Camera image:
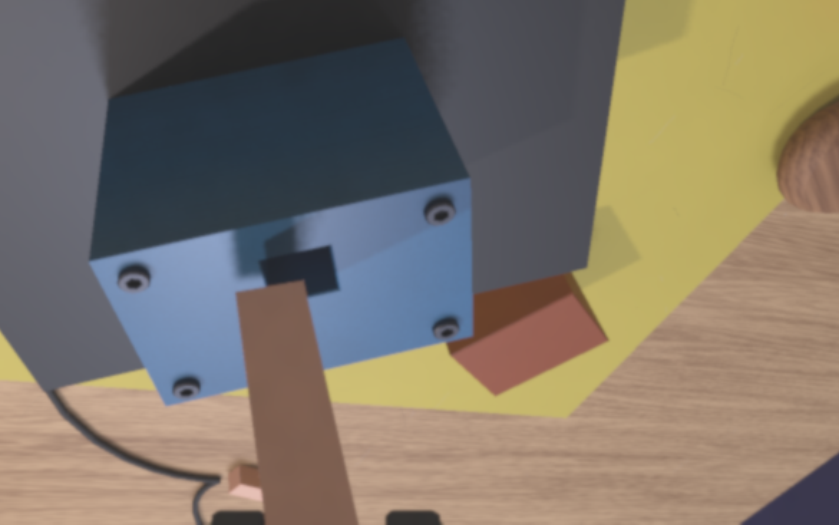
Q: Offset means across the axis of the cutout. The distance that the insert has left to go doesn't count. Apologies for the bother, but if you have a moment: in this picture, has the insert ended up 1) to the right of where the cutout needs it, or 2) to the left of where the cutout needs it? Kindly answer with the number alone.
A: 2
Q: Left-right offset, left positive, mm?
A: 6 mm
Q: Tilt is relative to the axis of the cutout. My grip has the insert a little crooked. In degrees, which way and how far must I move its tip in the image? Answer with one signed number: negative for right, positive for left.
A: -2°
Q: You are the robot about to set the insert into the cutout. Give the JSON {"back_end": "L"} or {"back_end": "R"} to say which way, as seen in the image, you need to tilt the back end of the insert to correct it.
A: {"back_end": "L"}
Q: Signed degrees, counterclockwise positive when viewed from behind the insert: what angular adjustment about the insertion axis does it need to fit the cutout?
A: +8
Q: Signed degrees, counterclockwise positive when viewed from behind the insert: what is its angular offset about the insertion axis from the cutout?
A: -8
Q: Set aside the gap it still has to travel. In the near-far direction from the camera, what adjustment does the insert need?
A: Move it farther from the camera.
